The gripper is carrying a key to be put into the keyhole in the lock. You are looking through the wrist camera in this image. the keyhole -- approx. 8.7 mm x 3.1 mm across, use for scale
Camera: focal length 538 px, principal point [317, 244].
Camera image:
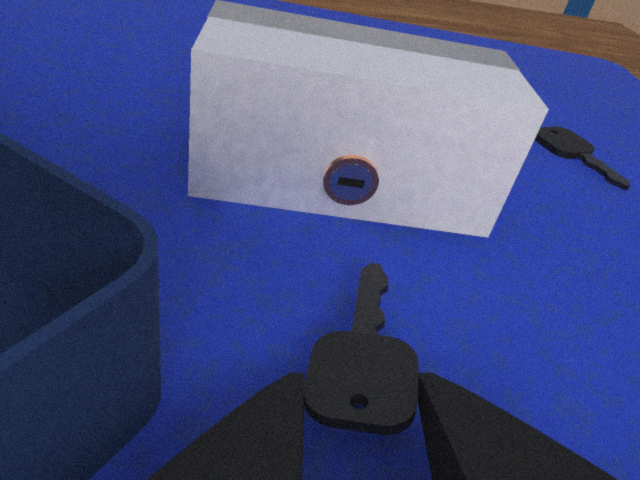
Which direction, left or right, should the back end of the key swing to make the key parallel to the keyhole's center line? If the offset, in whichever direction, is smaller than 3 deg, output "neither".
Right
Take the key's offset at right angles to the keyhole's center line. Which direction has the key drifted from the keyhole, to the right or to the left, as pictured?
It has drifted to the right.
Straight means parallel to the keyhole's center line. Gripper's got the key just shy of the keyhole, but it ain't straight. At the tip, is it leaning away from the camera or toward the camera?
Away
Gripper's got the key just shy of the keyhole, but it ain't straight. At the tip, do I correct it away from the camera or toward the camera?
Toward
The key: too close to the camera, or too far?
Too far
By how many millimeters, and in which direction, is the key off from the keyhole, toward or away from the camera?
7.7 mm away from the camera
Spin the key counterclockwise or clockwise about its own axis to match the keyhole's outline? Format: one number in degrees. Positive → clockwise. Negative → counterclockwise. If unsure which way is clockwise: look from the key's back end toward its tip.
10
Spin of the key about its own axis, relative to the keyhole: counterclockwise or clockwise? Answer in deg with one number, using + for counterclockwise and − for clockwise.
10
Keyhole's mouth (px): [351, 182]
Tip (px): [376, 266]
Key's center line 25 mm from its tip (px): [368, 329]
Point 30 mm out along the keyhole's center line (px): [356, 239]
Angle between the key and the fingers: 18 deg
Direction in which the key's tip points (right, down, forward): [0.16, -0.60, 0.78]
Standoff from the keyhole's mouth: 33.9 mm
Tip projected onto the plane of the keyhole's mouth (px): [367, 200]
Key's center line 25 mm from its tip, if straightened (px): [384, 332]
